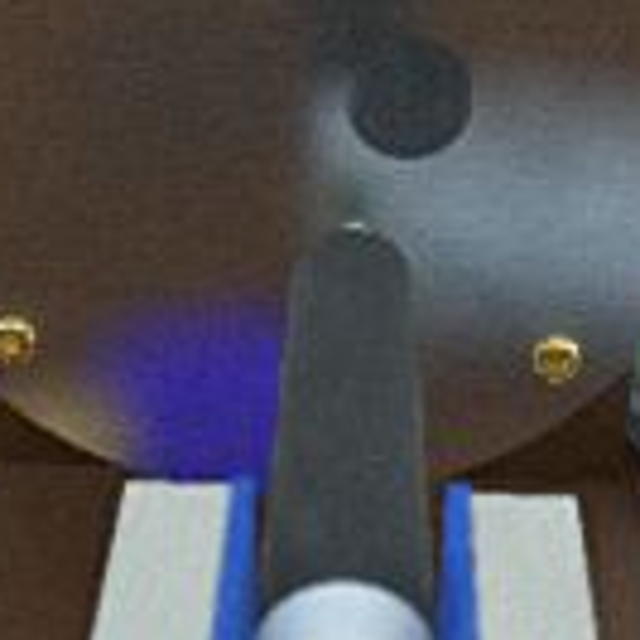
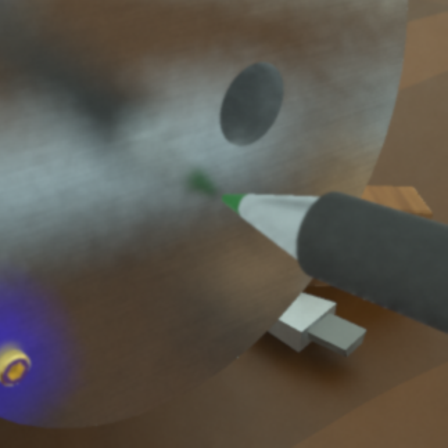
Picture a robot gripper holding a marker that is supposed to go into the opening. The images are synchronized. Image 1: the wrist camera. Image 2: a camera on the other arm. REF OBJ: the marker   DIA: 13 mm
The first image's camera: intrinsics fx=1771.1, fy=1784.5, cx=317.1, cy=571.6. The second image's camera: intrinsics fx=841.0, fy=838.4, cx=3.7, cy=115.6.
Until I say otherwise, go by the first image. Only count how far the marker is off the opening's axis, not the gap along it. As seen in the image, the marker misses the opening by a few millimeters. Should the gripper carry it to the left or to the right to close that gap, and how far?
To the right, 6 mm
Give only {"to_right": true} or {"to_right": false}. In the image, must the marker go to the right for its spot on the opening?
{"to_right": true}
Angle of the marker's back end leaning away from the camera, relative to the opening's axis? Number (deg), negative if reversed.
-8
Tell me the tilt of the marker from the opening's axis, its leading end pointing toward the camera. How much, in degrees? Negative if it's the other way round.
-8
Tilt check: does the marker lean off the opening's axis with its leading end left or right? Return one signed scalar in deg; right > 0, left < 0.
-1
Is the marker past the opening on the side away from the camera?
Yes
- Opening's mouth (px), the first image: [408, 98]
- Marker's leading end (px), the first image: [354, 225]
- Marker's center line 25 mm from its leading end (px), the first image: [352, 305]
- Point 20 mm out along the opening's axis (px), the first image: [410, 178]
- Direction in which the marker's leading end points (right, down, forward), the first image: [0.03, -0.50, 0.87]
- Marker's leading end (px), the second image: [224, 197]
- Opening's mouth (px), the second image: [252, 104]
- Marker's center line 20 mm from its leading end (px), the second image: [326, 234]
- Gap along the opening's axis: 1 mm
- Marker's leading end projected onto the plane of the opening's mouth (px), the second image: [220, 195]
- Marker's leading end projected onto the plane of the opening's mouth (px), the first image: [354, 221]
